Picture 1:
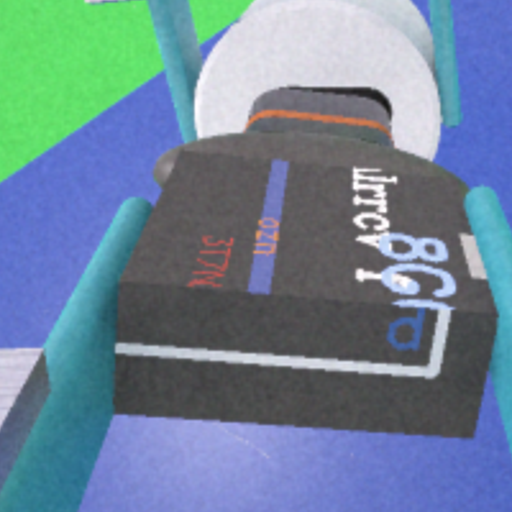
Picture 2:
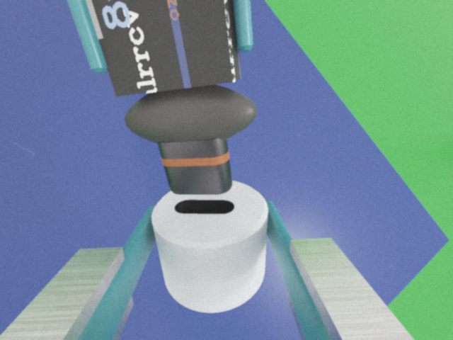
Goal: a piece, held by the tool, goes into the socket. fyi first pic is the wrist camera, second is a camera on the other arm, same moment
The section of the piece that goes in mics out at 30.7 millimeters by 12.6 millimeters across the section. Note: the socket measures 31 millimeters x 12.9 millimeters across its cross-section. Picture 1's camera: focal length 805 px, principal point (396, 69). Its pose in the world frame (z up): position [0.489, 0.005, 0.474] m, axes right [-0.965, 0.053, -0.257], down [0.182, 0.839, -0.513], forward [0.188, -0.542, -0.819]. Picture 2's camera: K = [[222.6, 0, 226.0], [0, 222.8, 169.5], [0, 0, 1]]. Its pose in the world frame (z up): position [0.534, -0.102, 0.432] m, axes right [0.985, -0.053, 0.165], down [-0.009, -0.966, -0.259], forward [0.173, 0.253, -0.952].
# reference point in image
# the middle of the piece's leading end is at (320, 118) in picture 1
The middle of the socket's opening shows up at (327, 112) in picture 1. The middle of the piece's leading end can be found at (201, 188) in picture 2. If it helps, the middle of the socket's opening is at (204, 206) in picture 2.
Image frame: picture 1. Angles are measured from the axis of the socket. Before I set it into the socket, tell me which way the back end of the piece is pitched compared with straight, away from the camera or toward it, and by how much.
Toward the camera by 1.7°
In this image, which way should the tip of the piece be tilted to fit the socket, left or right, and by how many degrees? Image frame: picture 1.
Right, 5.1 degrees
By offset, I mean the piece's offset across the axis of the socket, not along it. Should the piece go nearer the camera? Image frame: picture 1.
No
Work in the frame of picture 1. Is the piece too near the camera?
Yes
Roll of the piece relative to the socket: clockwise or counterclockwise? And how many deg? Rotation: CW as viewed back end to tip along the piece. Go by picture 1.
8.4° clockwise
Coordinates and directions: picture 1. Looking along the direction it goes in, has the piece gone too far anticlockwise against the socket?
No
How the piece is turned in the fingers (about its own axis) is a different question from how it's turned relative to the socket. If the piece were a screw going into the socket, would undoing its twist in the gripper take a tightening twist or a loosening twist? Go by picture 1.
It would take a loosening twist of 8.4 degrees.
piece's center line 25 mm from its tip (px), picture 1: (317, 165)
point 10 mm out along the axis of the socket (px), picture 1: (322, 128)
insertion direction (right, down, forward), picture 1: [0.03, -0.30, 0.95]
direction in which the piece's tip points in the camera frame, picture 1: [-0.07, -0.30, 0.95]
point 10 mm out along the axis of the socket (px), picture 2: (202, 189)
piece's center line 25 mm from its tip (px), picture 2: (190, 137)
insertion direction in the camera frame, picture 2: [0.03, 0.91, 0.42]
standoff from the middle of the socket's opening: 13 mm
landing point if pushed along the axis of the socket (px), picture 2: (203, 210)
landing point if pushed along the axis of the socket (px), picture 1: (327, 98)
